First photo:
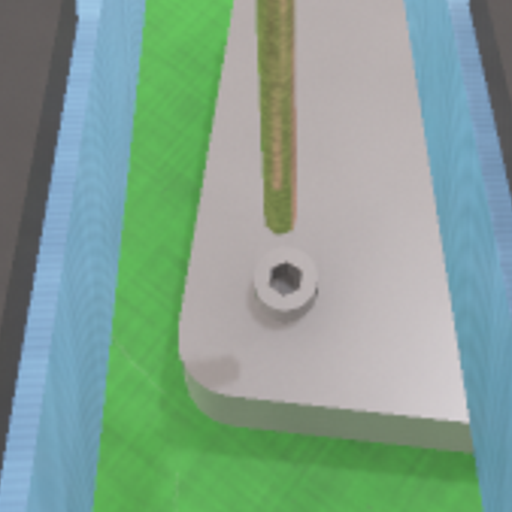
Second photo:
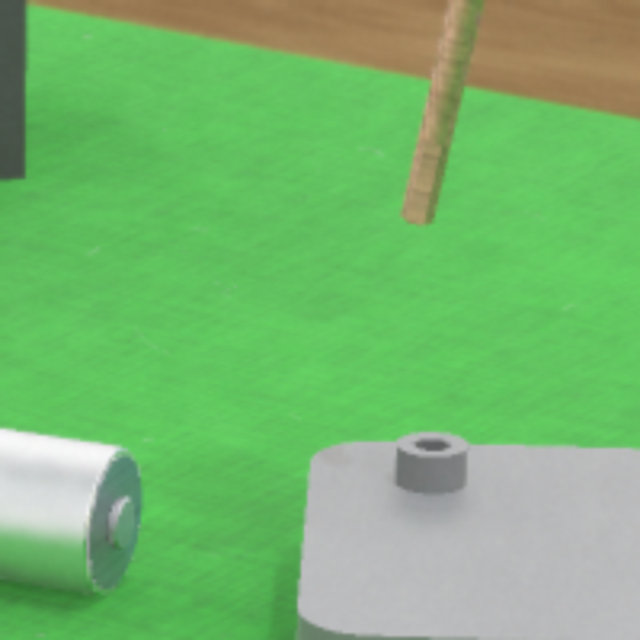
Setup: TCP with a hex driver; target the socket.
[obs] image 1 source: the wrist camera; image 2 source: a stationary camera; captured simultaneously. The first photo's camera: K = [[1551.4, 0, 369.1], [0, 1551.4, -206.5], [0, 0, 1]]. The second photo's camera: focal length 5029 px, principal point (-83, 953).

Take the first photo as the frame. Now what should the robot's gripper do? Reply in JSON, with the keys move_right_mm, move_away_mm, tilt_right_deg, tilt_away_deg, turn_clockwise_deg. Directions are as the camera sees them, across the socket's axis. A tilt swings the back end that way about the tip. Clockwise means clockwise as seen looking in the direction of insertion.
{"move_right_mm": 0.4, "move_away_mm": 3.0, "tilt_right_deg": 0, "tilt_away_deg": -11, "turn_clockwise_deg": -6}
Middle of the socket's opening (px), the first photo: (285, 278)
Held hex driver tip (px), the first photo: (280, 222)
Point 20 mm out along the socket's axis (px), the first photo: (284, 222)
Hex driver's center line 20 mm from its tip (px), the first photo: (278, 123)
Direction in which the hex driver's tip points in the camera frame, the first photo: [-0.02, 0.73, 0.68]
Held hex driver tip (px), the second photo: (416, 221)
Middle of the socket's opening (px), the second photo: (432, 444)
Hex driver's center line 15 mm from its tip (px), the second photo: (444, 99)
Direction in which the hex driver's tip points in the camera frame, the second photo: [-0.18, 0.89, 0.42]
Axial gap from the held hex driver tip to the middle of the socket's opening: 27.9 mm
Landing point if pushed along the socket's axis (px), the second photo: (407, 443)
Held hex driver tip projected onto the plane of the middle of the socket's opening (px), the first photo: (283, 300)
